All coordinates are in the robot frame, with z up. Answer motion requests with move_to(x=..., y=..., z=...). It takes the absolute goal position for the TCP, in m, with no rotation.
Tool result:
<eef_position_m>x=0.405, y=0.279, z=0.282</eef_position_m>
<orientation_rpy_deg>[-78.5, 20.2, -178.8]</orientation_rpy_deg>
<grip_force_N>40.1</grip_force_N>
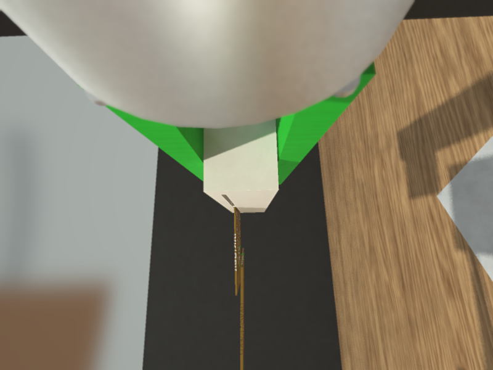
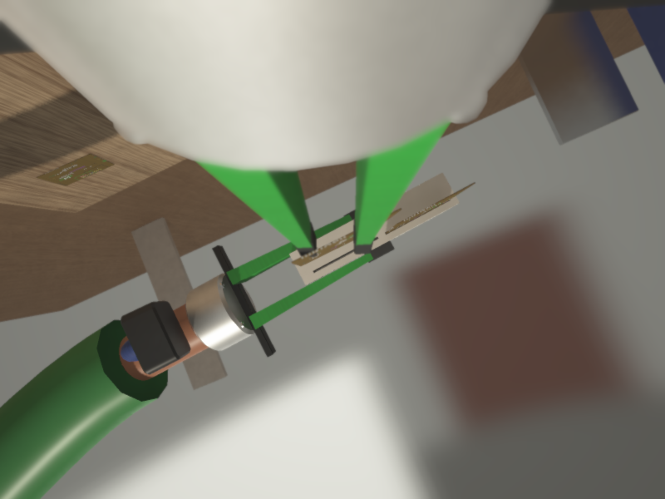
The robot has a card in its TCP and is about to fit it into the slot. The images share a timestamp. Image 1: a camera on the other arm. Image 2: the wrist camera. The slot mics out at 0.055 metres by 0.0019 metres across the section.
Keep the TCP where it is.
move_to(x=0.405, y=0.279, z=0.282)
